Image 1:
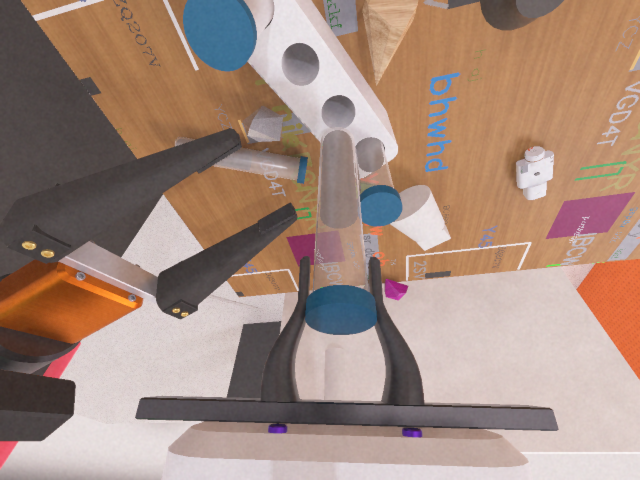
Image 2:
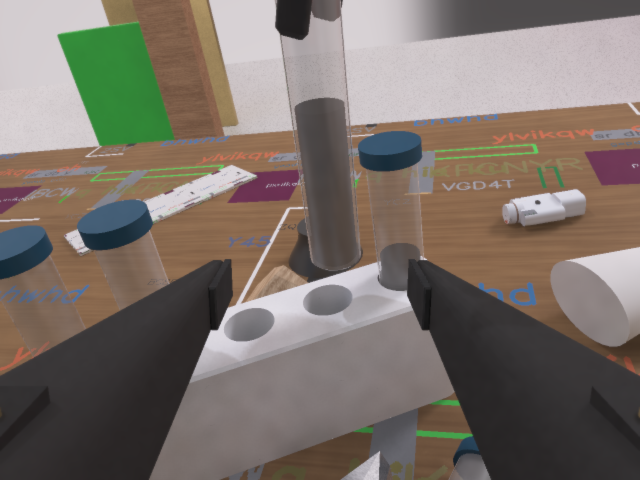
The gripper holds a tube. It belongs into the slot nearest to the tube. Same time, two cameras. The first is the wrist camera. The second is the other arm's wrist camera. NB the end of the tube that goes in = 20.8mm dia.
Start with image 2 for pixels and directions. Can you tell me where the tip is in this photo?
(336, 257)
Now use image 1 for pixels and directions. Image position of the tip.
(337, 142)
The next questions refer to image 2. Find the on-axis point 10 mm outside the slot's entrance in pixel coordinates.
(324, 281)
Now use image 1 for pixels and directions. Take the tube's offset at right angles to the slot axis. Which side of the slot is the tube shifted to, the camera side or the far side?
The far side, 7.8 mm.
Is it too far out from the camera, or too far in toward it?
Too far out from the camera, 7.8 mm.
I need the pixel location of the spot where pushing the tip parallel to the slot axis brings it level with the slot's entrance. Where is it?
(337, 125)
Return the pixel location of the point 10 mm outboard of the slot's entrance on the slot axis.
(338, 119)
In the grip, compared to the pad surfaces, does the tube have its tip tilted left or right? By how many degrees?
0°
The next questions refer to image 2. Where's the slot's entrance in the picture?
(327, 299)
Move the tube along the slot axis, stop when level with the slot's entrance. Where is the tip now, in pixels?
(343, 302)
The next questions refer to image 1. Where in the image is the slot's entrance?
(338, 113)
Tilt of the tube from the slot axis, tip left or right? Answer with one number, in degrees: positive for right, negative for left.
0
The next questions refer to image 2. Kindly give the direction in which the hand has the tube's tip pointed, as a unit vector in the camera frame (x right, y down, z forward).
[0.11, 0.84, 0.53]
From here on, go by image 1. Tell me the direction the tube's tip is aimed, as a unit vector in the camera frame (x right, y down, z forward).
[0.03, -0.76, 0.65]
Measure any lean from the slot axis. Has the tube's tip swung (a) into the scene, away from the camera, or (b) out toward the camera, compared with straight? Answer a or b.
b
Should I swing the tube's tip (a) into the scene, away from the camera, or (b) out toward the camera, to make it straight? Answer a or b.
a
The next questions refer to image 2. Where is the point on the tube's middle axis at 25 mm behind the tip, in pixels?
(330, 204)
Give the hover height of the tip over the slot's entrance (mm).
23.7
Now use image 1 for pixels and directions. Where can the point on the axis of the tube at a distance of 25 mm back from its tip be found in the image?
(337, 166)
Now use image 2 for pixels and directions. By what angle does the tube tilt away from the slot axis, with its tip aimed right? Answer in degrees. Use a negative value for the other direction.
-3
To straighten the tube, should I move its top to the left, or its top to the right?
Top to the left
